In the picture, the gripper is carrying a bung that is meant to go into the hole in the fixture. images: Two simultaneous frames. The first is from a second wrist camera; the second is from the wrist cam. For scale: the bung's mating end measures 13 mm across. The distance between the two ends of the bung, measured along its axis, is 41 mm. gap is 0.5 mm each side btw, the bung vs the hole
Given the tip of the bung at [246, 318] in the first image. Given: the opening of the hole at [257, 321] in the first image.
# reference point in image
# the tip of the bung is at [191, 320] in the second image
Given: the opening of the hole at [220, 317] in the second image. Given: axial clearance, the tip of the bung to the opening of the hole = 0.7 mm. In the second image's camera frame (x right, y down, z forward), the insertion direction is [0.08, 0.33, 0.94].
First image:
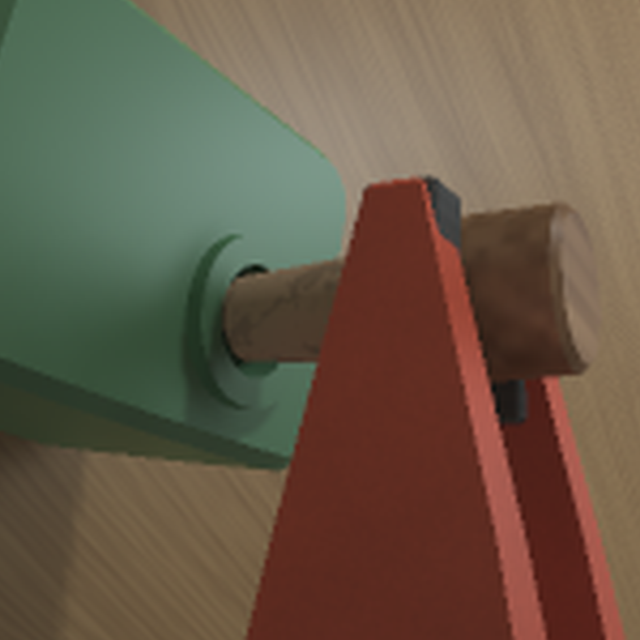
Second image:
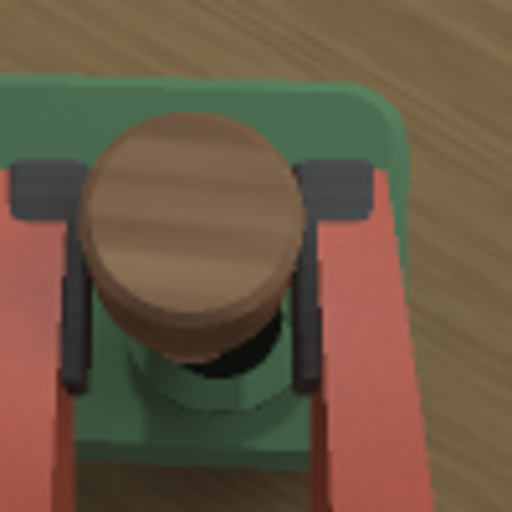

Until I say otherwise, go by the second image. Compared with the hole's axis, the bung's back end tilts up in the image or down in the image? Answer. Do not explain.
Up
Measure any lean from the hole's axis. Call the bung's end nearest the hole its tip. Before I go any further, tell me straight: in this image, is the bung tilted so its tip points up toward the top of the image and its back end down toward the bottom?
No
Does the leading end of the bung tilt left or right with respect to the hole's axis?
Left
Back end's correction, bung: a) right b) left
b
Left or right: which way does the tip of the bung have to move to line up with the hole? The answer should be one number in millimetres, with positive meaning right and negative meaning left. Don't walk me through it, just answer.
3
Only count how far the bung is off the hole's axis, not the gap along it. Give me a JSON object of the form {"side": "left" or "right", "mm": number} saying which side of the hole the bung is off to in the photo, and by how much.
{"side": "left", "mm": 3}
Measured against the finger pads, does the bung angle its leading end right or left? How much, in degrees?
0°
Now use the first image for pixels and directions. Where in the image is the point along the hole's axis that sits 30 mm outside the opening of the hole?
[482, 318]
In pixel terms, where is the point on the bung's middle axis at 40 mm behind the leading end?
[576, 288]
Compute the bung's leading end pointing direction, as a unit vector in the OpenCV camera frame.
[-0.94, 0.14, 0.32]
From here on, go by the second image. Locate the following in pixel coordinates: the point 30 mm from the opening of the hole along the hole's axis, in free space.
[199, 273]
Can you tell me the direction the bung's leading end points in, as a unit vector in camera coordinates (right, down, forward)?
[0.00, 0.41, 0.91]
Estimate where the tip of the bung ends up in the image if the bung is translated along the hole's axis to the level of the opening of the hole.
[191, 321]
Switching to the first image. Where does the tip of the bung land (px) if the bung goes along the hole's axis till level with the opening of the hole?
[241, 318]
